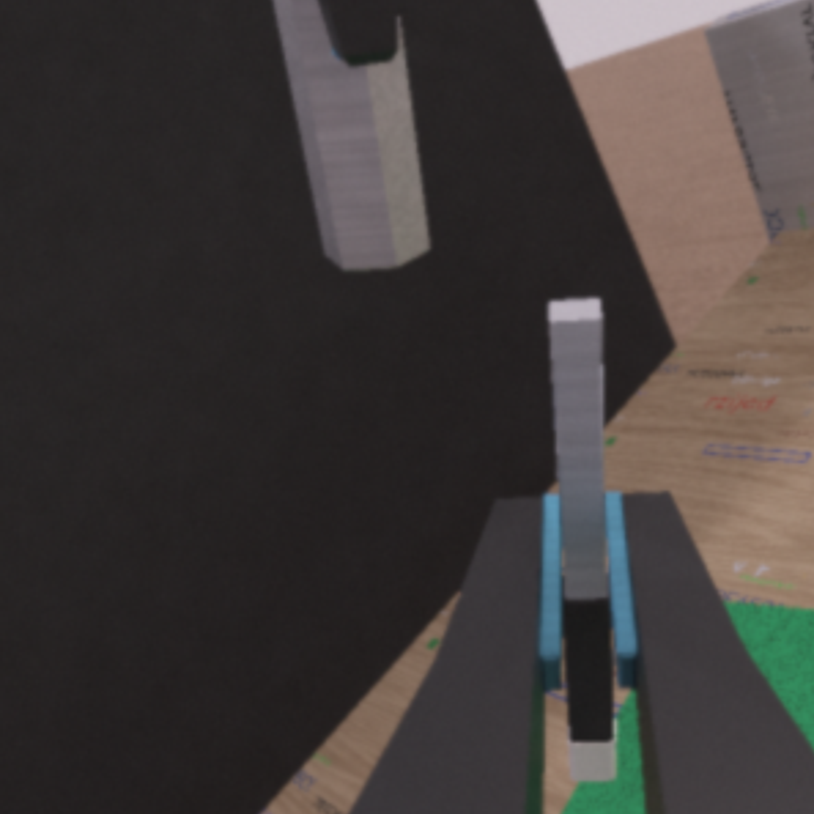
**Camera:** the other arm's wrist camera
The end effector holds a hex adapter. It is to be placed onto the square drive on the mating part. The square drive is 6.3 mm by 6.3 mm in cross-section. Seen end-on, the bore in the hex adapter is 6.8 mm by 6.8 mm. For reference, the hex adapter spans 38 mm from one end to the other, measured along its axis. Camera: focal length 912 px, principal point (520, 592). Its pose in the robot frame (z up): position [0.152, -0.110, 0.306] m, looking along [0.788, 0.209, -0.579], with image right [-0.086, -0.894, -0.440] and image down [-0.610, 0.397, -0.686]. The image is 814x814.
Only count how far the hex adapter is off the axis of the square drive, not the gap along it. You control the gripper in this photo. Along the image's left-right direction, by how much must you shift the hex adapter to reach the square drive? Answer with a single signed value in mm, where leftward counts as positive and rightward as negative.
-24.5 mm

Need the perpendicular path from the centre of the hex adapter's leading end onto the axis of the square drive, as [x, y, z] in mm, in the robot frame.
[-15.0, -22.6, -9.3]

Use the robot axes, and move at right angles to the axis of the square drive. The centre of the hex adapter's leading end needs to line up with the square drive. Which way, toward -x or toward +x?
-x

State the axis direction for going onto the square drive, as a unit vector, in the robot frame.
[0.01, 0.37, -0.93]

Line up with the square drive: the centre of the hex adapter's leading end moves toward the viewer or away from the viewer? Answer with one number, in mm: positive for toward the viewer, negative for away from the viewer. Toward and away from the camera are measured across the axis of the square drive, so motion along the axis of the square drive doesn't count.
14.8

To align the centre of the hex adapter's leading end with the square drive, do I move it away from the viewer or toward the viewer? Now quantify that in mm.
14.8 mm toward

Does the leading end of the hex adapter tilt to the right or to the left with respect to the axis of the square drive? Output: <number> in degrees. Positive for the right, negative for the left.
0

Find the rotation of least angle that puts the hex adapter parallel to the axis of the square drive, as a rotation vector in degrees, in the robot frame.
[0, 0, 0]

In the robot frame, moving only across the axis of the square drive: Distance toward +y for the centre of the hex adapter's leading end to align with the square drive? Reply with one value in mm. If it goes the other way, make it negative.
-22.6
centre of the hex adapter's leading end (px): (377, 253)
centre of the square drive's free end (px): (574, 309)
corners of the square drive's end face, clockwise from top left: (549, 301), (599, 298), (601, 318), (549, 321)
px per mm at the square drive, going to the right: 8.0
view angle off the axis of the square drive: 68°
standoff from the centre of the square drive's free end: 4.6 mm
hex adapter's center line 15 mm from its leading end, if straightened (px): (356, 131)
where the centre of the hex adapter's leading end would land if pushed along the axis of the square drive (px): (383, 287)
